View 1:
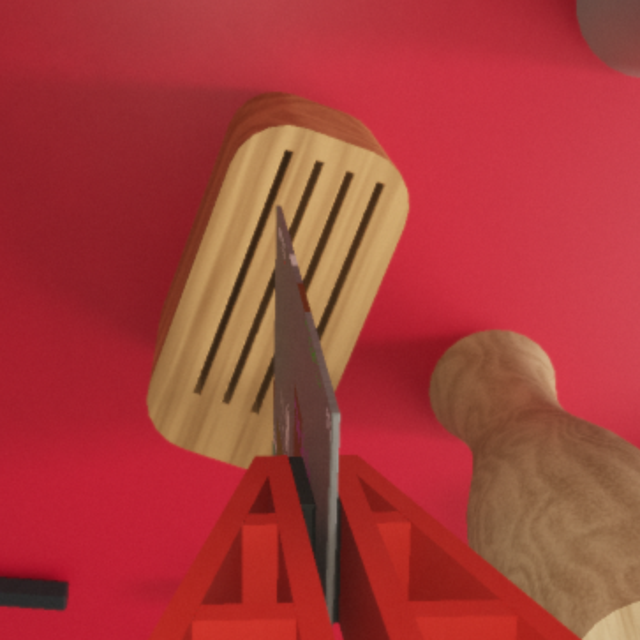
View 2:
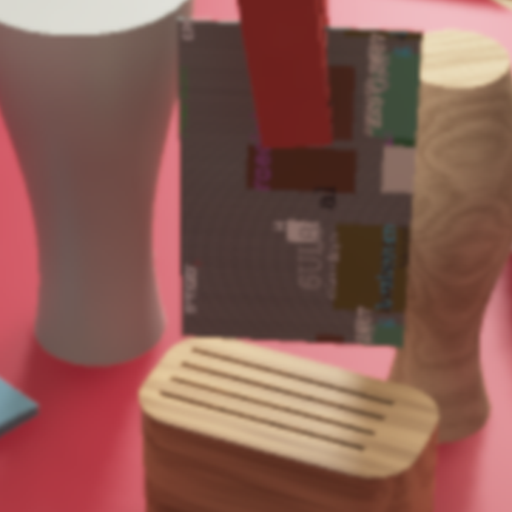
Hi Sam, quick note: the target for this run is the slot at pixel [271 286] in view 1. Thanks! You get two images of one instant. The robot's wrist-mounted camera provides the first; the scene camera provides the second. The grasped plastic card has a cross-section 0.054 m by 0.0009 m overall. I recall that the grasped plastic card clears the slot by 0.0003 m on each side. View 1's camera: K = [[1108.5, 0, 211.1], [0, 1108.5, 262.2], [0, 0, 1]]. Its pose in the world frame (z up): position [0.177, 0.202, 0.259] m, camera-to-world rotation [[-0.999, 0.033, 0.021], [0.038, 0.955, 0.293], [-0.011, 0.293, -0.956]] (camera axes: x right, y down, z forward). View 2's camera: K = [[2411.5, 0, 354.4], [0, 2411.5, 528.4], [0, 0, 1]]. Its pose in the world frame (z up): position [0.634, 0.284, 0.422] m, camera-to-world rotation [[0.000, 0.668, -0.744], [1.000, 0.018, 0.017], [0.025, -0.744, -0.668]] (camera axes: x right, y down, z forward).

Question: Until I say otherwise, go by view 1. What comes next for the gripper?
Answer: Roll the grasped plastic card 19.7 degrees clockwise, as seen from its tail end. Move the grasped plastic card 4.9 mm closer to the camera. Then slide it straight in.
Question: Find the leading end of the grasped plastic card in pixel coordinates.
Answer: (276, 345)
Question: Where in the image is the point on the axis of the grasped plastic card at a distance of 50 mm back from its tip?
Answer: (300, 476)
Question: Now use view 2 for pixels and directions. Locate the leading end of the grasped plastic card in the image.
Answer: (292, 342)
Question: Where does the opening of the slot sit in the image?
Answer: (271, 405)
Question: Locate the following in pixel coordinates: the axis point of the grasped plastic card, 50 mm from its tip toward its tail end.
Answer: (296, 165)
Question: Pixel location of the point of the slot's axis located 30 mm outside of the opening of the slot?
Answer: (271, 307)
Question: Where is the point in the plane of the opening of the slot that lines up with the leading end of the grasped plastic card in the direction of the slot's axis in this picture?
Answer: (291, 405)
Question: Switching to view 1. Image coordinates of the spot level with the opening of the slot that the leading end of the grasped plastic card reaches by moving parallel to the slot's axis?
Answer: (272, 309)
